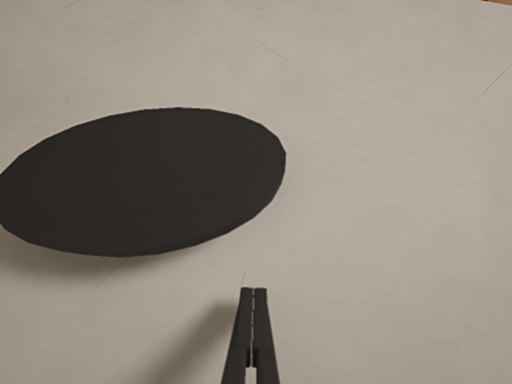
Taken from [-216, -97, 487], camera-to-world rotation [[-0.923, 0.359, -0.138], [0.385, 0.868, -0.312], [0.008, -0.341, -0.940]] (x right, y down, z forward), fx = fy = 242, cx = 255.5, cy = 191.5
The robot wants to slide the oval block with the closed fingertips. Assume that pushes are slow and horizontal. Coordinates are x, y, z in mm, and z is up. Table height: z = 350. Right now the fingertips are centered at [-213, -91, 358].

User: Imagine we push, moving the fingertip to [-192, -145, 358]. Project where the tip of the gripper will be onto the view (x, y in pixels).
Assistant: [180, 213]

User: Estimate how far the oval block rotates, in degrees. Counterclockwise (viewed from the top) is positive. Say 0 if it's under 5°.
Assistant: 0
